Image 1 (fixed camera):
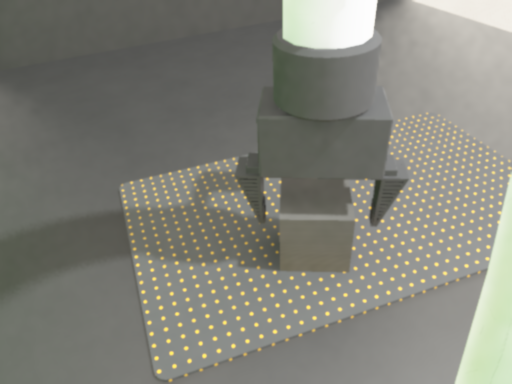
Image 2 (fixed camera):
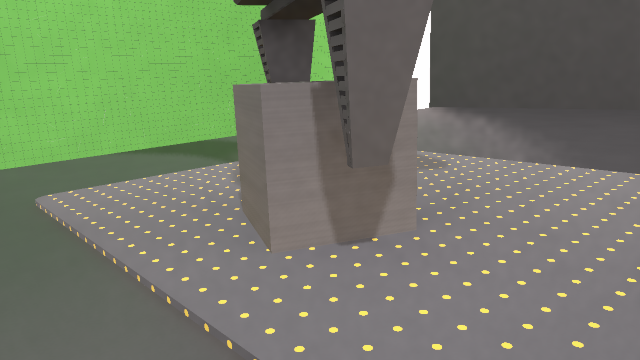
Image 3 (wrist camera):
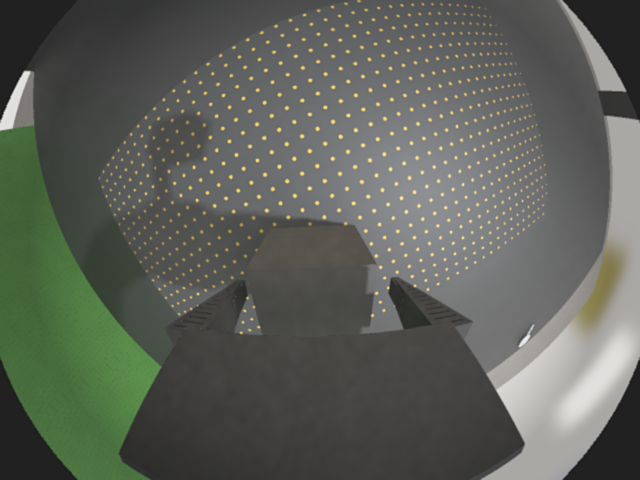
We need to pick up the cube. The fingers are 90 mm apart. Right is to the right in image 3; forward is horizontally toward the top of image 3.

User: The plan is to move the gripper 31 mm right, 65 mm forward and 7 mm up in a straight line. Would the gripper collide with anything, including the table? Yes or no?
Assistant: Yes
